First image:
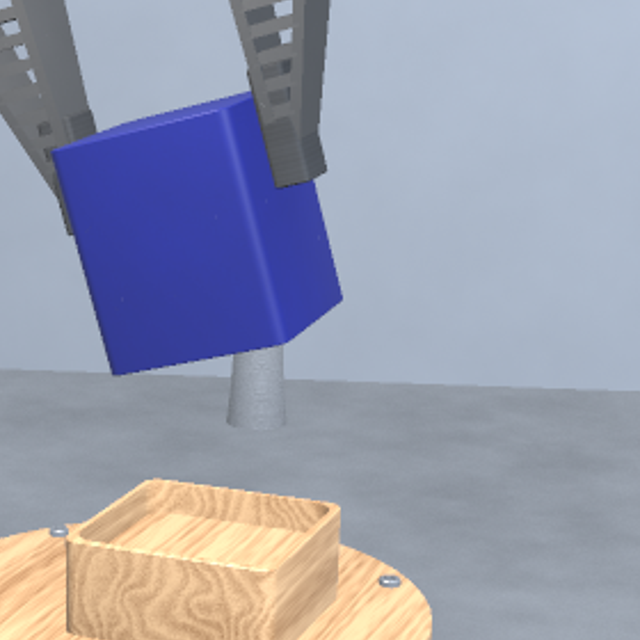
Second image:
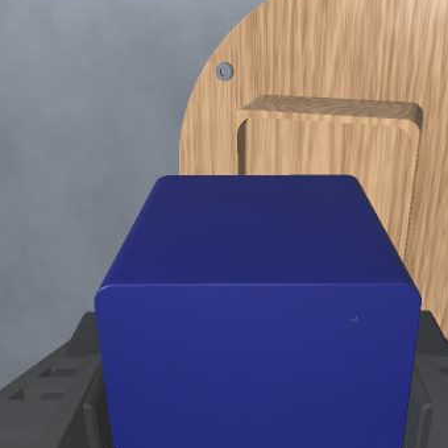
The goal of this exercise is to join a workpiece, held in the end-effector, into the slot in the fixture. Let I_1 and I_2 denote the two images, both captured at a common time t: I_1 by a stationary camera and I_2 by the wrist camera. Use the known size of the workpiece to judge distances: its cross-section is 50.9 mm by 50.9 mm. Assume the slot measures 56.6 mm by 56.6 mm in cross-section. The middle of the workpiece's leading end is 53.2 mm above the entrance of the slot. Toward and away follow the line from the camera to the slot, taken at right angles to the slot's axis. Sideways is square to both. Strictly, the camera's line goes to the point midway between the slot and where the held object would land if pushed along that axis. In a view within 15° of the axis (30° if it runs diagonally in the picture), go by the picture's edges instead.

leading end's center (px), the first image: (229, 337)
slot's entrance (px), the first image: (206, 521)
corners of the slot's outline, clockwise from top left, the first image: (70, 537), (152, 480), (335, 505), (267, 568)
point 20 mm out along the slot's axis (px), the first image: (207, 452)
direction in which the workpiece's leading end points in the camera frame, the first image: [0.26, 0.94, 0.23]
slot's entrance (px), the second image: (318, 205)
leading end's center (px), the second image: (257, 269)
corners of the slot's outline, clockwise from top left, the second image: (236, 116), (414, 127), (394, 289), (239, 269)
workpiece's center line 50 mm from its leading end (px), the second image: (257, 382)
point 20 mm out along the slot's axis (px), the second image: (306, 227)
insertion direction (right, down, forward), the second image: [0.28, -0.44, 0.85]
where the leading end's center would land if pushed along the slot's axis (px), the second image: (300, 200)
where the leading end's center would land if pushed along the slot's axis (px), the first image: (225, 525)
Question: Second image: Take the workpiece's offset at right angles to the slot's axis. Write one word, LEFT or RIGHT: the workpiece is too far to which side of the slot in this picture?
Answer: LEFT
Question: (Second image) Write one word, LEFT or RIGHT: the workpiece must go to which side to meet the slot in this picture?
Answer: RIGHT
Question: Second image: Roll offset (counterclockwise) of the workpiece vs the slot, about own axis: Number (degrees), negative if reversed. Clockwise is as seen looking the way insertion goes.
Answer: 0
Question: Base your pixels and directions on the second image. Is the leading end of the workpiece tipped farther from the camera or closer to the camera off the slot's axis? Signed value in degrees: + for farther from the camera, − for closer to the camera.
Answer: 9
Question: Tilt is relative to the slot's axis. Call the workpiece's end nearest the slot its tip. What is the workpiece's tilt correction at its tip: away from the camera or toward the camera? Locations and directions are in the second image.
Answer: The tip needs 9° toward the camera.
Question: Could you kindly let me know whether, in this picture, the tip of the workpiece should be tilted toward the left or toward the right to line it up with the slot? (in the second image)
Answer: The tip should be tilted toward the right.
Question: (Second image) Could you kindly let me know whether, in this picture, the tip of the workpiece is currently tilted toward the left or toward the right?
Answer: The tip is tilted toward the left.
